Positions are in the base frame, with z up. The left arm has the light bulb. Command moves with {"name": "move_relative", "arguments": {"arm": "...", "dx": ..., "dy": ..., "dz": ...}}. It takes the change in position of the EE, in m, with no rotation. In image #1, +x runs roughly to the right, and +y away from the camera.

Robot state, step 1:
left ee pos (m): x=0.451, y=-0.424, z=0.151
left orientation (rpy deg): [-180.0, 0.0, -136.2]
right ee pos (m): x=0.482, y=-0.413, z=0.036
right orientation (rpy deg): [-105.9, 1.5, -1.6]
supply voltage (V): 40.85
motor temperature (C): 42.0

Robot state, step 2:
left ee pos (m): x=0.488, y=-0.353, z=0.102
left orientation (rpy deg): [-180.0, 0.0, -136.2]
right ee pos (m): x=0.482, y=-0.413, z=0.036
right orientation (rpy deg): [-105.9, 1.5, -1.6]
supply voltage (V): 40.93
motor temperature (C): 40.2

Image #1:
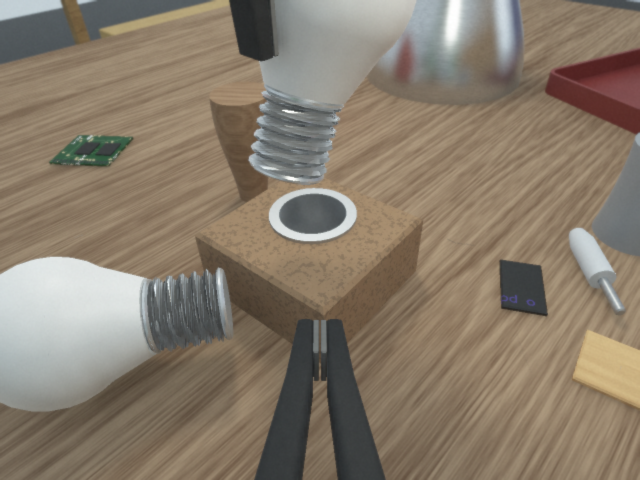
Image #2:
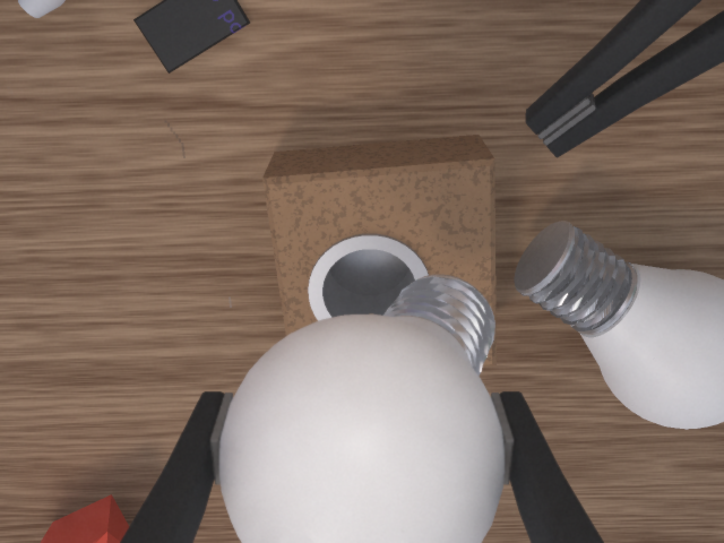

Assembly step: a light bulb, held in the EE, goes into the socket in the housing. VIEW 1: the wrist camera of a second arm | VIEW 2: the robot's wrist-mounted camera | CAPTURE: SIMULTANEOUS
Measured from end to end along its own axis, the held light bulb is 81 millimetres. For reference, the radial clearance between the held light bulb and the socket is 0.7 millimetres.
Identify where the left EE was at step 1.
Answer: x=0.451, y=-0.424, z=0.151
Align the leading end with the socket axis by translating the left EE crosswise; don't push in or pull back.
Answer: {"name": "move_relative", "arguments": {"arm": "left", "dx": 0.008, "dy": 0.018, "dz": 0.000}}
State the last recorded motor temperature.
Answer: 40.2 C
